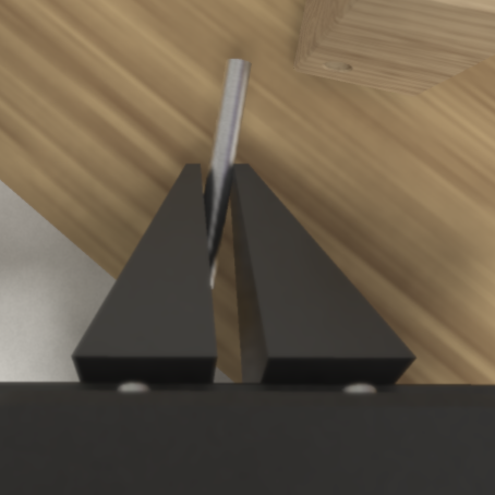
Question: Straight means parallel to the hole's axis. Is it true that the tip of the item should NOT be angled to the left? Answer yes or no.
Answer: yes
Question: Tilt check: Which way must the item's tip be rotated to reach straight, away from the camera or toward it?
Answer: The tip must be rotated 5.6° away from the camera.
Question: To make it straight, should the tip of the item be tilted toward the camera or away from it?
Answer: The tip should be tilted 5.6° away from the camera.
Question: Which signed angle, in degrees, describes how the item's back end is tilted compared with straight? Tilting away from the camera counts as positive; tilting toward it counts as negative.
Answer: +5.6°
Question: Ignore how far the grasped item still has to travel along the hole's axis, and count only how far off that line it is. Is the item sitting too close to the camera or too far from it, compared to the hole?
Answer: Too close
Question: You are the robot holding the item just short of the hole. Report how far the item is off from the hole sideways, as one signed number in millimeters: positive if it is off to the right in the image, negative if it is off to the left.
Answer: -24.2 mm
